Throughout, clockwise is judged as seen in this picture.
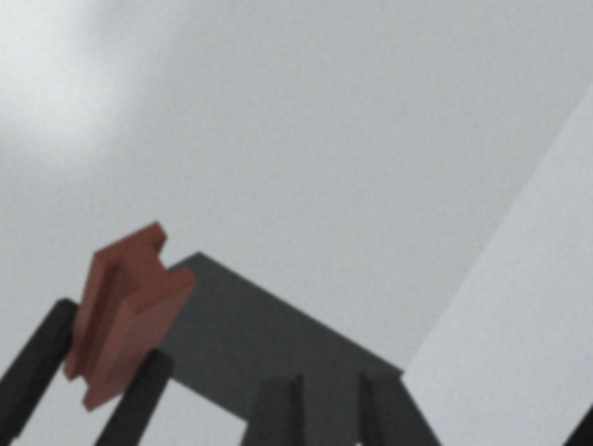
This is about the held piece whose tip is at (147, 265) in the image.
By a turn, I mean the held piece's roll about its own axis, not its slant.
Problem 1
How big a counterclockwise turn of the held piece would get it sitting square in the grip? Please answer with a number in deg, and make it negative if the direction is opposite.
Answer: +26
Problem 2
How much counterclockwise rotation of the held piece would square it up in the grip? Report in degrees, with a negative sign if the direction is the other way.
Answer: +26
